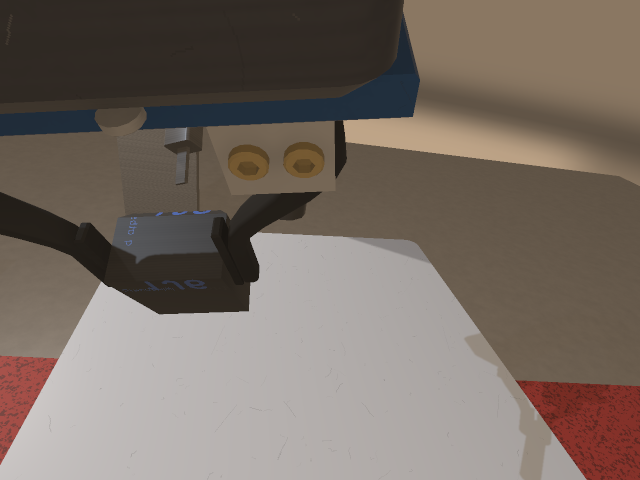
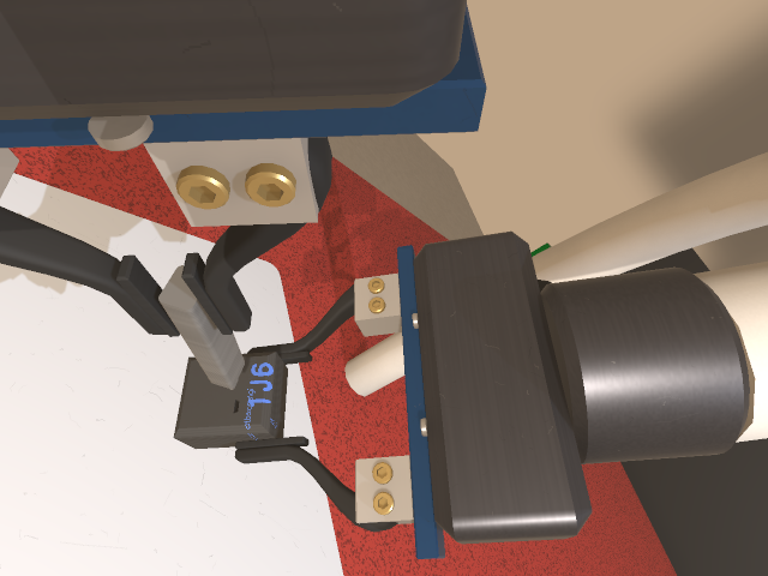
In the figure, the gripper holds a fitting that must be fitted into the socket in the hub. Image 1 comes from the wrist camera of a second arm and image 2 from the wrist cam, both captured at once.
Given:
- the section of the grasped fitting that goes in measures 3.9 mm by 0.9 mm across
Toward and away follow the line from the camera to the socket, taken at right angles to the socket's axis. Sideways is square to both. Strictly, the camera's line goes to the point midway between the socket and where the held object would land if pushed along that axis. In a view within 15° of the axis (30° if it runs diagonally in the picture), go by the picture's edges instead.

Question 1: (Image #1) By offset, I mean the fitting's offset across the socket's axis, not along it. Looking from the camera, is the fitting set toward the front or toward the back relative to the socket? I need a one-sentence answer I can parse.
It is set toward the front.
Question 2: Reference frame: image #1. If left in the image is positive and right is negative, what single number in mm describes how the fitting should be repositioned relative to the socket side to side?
+1.4 mm
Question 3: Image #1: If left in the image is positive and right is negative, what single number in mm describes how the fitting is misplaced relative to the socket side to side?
-1.4 mm
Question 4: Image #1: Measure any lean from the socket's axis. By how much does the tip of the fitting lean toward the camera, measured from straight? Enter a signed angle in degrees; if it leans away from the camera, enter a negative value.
-9°
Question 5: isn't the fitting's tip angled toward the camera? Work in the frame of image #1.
no
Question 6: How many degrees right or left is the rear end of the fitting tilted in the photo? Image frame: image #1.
4° left.
